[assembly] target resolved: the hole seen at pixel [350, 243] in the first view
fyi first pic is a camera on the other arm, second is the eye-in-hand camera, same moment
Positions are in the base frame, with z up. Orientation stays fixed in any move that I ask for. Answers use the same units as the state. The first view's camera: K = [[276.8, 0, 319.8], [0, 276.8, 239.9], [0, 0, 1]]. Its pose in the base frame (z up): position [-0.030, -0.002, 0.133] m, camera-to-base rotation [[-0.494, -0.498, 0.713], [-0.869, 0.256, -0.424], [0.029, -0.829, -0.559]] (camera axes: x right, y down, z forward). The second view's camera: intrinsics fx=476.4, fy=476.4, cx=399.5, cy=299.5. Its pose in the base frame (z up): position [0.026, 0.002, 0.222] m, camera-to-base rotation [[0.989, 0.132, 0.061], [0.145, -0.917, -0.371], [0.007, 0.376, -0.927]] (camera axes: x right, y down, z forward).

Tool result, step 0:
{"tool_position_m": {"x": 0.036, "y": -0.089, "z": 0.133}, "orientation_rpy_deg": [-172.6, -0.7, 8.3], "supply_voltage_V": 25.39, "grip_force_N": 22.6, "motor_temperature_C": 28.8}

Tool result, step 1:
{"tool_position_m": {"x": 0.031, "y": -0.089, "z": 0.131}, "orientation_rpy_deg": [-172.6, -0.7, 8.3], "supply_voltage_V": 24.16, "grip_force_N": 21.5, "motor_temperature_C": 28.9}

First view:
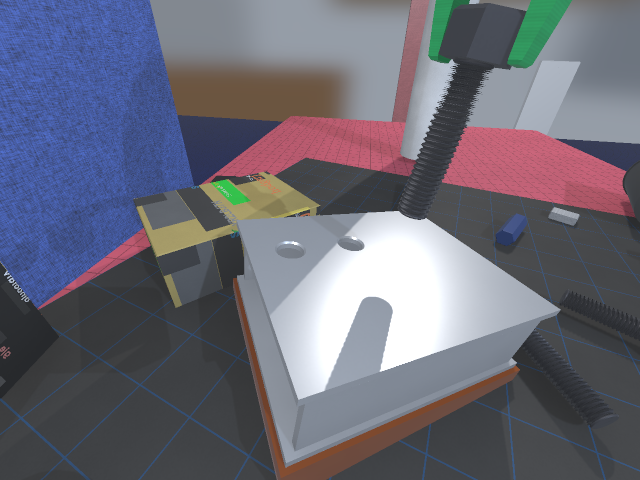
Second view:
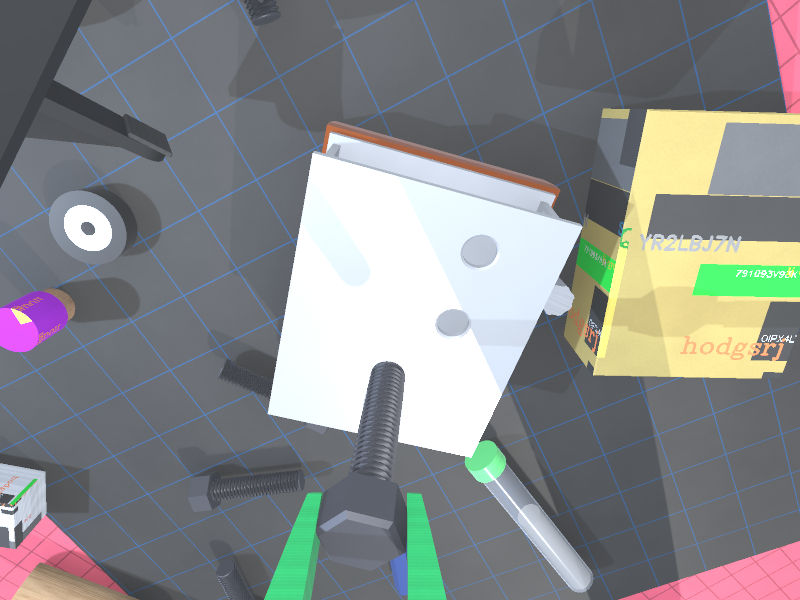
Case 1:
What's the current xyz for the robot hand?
{"x": 0.031, "y": -0.089, "z": 0.131}
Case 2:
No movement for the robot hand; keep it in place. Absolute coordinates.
{"x": 0.031, "y": -0.089, "z": 0.131}
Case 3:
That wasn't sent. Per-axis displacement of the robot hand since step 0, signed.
{"x": -0.005, "y": 0.000, "z": -0.002}
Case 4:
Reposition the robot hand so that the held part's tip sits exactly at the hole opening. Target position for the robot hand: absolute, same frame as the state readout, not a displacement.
{"x": 0.054, "y": -0.079, "z": 0.105}
